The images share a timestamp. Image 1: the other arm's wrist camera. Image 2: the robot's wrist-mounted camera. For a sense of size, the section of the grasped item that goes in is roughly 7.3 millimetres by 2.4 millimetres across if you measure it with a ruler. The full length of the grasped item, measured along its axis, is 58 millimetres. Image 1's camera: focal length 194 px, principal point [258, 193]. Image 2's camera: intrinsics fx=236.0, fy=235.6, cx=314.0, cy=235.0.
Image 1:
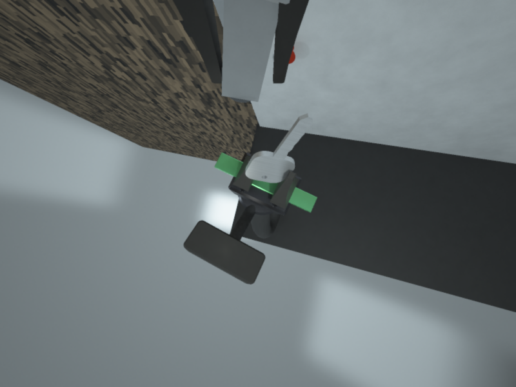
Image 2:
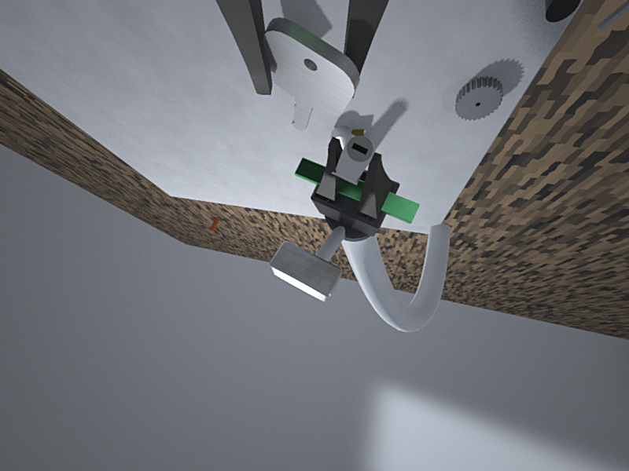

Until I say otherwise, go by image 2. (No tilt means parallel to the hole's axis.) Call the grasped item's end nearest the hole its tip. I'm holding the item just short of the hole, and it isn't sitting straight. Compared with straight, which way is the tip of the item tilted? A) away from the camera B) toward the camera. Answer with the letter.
A
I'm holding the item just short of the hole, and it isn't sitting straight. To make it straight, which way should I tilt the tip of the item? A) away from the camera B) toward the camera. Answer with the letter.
B
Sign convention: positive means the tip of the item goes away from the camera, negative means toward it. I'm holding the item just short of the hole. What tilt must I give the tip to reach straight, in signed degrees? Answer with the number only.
-7
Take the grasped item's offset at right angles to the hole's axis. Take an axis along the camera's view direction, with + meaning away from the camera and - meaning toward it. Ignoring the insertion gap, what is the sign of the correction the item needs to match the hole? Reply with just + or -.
-
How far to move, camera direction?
3.2 mm toward the camera.
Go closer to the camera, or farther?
Closer.
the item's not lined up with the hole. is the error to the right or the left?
to the left
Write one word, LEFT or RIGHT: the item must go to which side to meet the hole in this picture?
RIGHT
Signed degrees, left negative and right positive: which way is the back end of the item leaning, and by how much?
+8°
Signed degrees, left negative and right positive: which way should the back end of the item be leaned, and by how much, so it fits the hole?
-8°
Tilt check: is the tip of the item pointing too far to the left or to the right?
left
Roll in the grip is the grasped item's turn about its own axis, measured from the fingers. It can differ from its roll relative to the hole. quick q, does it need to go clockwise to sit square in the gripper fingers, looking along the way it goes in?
no
